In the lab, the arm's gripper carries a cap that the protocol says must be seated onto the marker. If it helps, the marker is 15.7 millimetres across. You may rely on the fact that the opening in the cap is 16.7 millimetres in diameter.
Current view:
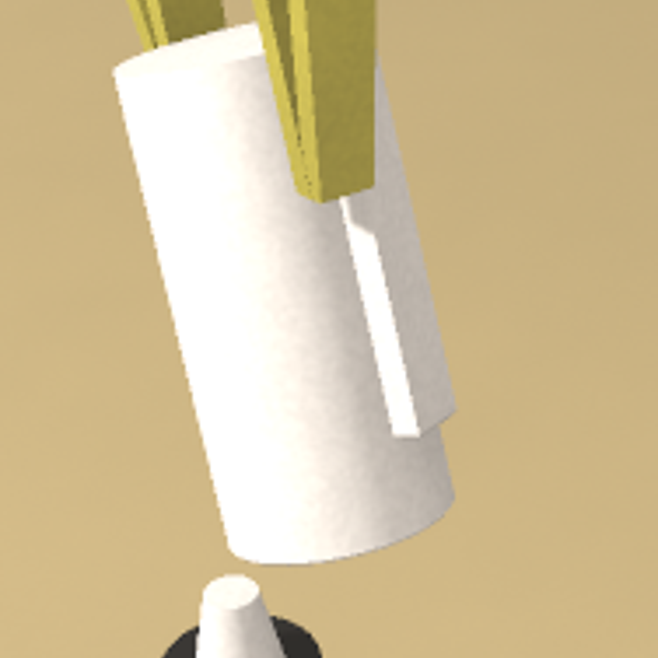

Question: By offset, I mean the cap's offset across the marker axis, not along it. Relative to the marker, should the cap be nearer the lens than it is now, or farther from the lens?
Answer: Nearer
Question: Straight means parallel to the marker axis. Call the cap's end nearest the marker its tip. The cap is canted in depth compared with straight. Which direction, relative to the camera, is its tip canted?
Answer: Toward the camera
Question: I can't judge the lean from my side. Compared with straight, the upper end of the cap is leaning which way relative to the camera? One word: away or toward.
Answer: away
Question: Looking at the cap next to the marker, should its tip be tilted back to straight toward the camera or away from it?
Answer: Its tip should be tilted back away from the camera.
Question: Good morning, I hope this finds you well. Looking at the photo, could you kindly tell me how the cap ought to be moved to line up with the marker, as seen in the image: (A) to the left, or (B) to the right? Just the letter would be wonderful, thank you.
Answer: A
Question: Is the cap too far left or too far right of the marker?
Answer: right
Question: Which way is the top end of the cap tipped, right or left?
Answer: It's tipped left.
